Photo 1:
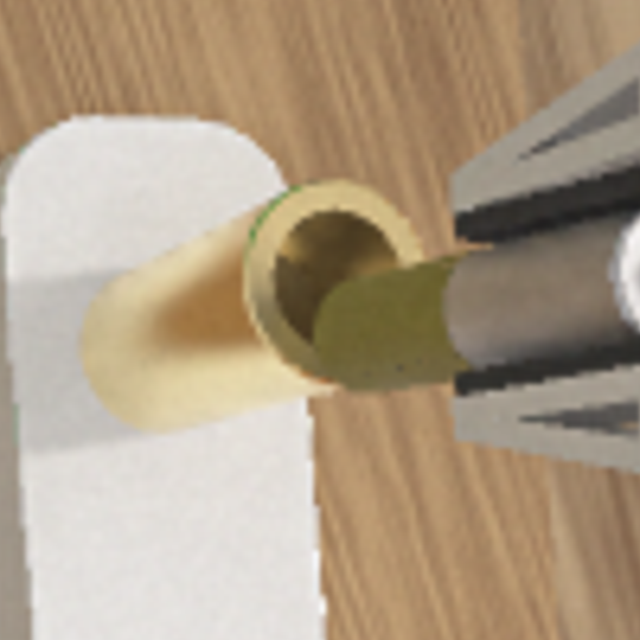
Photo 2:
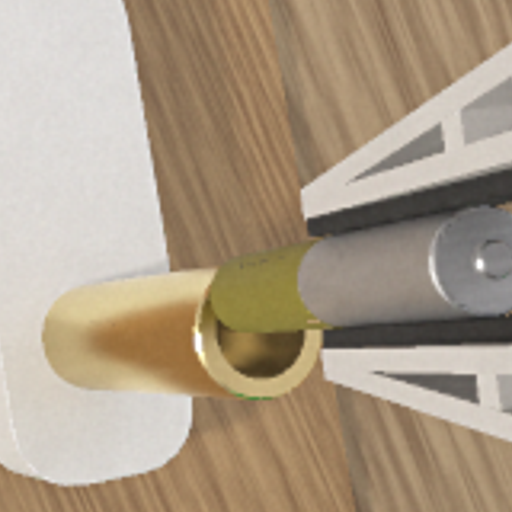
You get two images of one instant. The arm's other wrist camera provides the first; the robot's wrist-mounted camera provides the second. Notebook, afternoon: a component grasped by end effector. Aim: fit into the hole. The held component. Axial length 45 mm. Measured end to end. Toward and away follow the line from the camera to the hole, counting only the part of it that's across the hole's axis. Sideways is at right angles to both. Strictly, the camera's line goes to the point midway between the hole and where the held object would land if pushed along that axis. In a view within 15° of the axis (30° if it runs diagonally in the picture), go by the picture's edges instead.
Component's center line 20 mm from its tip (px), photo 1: (486, 312)
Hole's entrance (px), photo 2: (260, 330)
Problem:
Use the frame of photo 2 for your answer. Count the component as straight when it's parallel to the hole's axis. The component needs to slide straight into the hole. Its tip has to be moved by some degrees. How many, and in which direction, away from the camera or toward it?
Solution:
6.3 degrees, toward the camera.
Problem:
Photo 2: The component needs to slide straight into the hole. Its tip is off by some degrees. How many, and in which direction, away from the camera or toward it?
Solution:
6.3 degrees, away from the camera.
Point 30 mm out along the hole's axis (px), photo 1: (497, 222)
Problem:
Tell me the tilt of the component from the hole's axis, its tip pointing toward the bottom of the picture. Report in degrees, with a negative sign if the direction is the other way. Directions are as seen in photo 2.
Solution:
1.1
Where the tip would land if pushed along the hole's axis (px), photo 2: (244, 294)
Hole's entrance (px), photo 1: (339, 281)
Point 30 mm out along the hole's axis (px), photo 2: (436, 323)
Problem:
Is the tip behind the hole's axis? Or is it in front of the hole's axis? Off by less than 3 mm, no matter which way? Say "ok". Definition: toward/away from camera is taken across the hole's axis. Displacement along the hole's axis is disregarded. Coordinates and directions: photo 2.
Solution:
ok
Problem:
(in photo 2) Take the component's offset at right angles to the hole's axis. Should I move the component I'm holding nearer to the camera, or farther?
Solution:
I should move it farther.
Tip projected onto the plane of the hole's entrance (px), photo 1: (358, 338)
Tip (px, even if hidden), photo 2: (247, 294)
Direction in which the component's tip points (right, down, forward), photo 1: [-0.50, -0.04, 0.86]
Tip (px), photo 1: (361, 337)
